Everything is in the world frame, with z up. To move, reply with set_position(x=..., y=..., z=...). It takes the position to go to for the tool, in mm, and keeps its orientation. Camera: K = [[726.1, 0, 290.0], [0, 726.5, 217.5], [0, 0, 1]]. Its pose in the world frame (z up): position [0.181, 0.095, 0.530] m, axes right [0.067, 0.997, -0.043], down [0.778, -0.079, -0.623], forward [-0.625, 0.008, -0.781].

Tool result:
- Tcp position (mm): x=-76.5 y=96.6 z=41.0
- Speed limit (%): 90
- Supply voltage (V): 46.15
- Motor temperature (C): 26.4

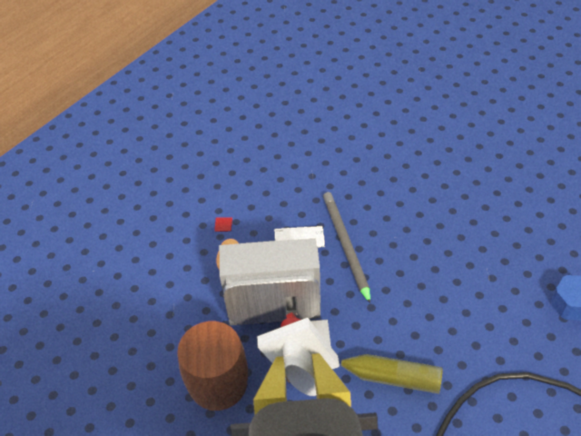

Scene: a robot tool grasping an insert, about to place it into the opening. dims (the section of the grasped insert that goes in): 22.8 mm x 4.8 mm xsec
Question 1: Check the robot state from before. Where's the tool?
x=-76.5 y=96.6 z=41.0
